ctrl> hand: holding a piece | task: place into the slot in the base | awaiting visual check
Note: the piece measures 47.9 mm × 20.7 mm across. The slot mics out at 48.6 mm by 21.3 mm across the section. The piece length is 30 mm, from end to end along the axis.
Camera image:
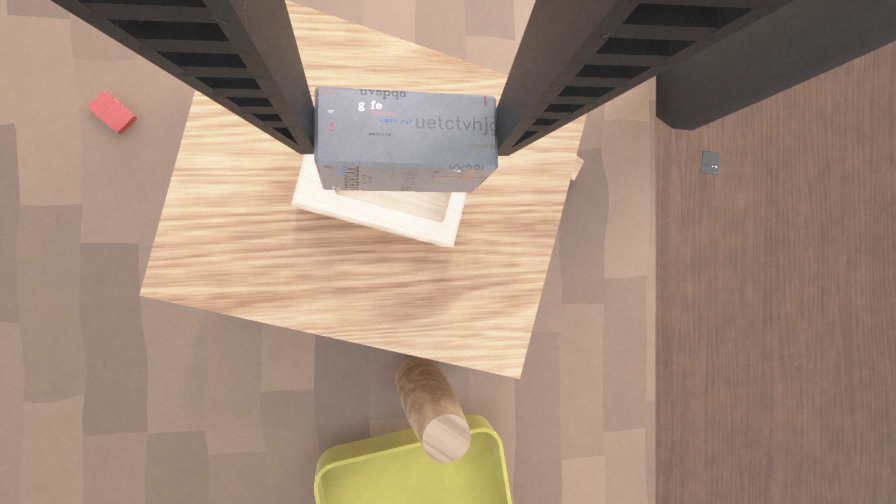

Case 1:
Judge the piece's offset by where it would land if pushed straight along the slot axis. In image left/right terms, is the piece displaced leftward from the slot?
Yes
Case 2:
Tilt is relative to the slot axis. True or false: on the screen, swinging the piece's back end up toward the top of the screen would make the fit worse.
True
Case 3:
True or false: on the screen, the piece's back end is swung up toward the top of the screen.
True
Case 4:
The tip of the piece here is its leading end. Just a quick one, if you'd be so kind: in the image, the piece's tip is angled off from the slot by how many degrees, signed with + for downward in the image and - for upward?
+7°
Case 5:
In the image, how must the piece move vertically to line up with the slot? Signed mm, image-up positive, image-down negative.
-1.7 mm
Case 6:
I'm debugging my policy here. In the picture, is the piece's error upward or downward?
Upward
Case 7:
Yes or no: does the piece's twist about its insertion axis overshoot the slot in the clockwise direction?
No
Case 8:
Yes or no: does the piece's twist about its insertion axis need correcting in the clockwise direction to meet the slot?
Yes
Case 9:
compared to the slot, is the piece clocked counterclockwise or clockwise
counterclockwise
